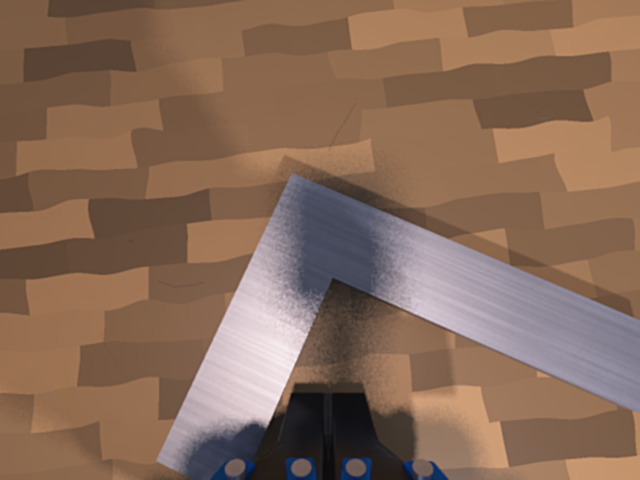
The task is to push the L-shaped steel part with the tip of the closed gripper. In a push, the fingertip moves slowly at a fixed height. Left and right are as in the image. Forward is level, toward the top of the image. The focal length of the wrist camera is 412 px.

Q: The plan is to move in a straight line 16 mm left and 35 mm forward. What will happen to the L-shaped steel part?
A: It slides, and turns clockwise by about 25° (seen from above).

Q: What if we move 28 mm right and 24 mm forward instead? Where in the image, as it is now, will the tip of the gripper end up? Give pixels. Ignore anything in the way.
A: [416, 336]

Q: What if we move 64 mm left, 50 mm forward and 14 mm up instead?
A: [105, 248]
